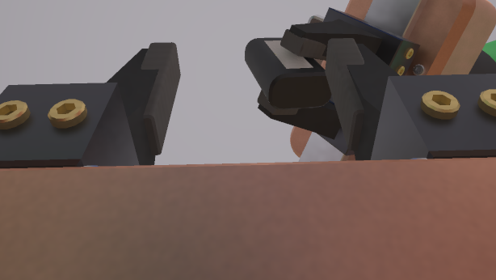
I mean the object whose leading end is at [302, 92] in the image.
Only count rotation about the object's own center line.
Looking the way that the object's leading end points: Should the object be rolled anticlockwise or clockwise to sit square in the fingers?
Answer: Anticlockwise

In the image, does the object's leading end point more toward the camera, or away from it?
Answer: Toward

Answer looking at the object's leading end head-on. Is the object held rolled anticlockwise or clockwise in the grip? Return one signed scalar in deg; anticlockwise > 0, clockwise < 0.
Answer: 18
